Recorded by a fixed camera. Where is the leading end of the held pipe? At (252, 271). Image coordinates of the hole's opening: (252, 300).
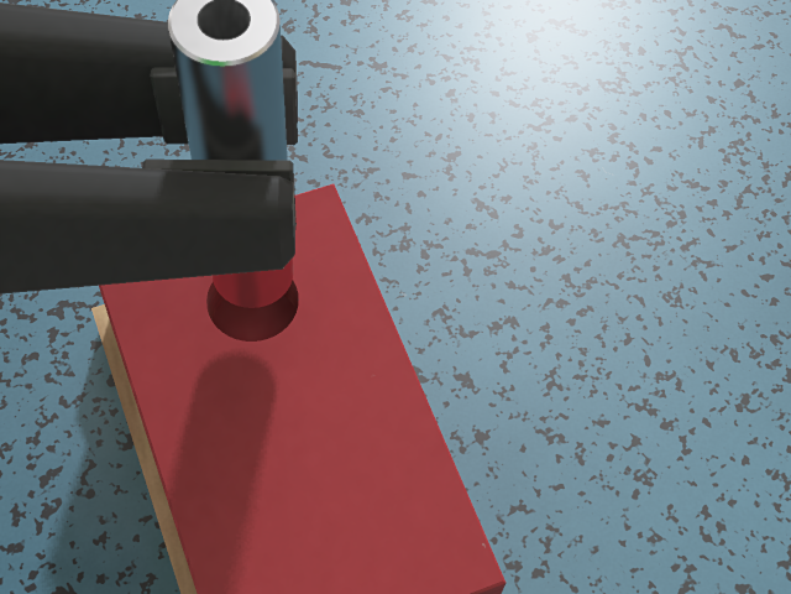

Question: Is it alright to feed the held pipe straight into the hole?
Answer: Yes. It's lined up and straight, so slide it straight in.
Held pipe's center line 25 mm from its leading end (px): (243, 193)
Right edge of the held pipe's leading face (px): (293, 267)
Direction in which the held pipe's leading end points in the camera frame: [-0.05, 0.46, 0.89]
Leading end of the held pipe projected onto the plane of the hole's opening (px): (256, 302)
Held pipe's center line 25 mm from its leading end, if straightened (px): (243, 193)
